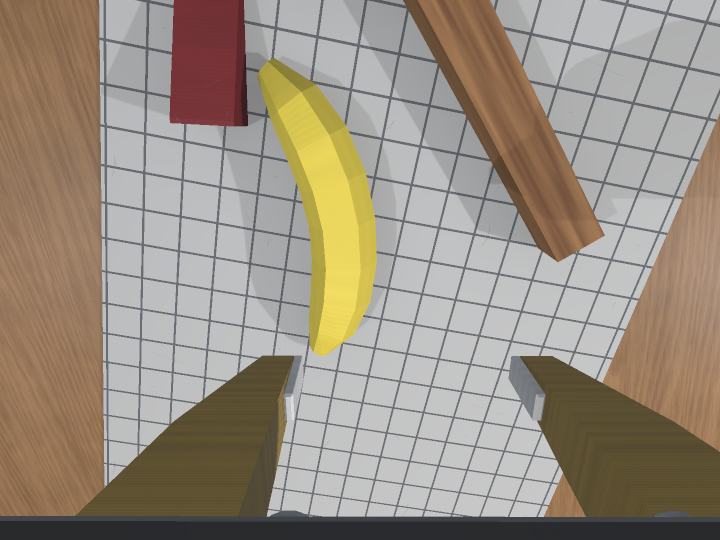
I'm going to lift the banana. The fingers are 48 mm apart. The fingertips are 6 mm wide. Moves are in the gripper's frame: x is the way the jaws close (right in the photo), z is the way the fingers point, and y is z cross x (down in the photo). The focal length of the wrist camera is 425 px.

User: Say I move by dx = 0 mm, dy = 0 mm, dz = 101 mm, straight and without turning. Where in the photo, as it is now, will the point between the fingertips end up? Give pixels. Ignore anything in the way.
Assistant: (383, 247)

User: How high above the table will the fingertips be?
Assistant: 13 mm

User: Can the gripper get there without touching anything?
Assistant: No.
